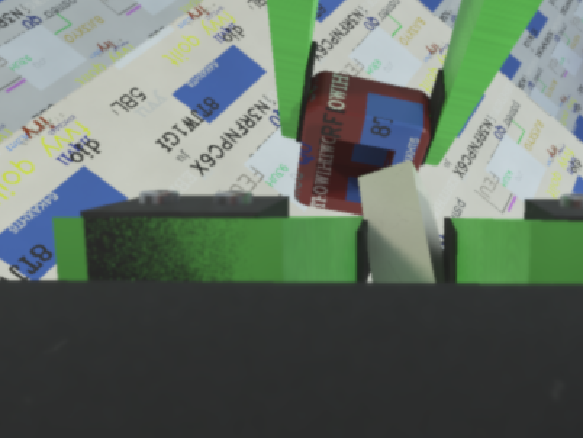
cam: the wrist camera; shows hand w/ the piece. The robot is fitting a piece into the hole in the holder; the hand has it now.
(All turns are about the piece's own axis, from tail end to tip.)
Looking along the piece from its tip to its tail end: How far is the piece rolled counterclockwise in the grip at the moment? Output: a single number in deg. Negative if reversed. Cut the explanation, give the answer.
-19.5

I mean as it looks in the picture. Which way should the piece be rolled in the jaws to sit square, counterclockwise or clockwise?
clockwise
